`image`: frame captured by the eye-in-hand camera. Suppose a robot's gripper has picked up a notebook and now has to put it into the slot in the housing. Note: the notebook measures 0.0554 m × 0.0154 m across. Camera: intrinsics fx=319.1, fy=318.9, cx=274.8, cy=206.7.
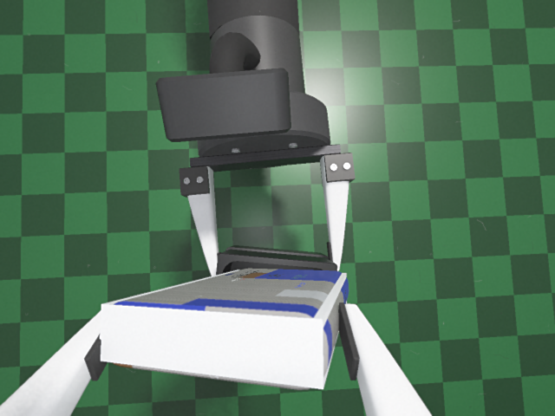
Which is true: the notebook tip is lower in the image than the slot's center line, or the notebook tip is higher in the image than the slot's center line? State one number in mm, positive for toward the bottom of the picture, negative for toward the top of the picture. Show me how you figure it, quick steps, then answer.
Tip at (290, 285), slot at (275, 282)
Gap along the axis ≈ 18.8 mm
Pushed straight in, it lands at (288, 279)
Its miss has a component of 2.7 px toward the top of the picture
Scale that way ≈ 1.86 px/mm
Offset = 2.7 / 1.86 = 1.5 mm
Answer: -1.5

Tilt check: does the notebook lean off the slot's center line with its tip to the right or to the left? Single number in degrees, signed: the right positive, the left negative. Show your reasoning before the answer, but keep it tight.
Tip at (290, 285)
50 mm back along its center line: (257, 306)
If it were straight, that would be at (297, 311)
The difference has a component of 39.7 px to the left
At about 2.99 px/mm, that's 39.7 / 2.99 = 13.3 mm
Its back end leans asin(13.3 / 50) = 15° that way, so its tip points to the right
Answer: 15

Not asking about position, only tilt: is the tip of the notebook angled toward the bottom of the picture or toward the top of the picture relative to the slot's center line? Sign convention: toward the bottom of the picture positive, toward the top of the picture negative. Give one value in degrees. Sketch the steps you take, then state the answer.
Tip at (290, 285)
50 mm back along its center line: (257, 306)
If it were straight, that would be at (297, 311)
The difference has a component of 3.6 px toward the top of the picture
At about 3.05 px/mm, that's 3.6 / 3.05 = 1.2 mm
Its back end leans asin(1.2 / 50) = 1° that way, so its tip points toward the bottom of the picture
Answer: 1

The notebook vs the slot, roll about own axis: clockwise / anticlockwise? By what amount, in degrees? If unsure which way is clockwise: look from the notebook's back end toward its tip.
anticlockwise, 5°

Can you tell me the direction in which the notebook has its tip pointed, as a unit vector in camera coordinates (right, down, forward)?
[0.27, 0.09, 0.96]

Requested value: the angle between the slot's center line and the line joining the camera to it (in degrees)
9°
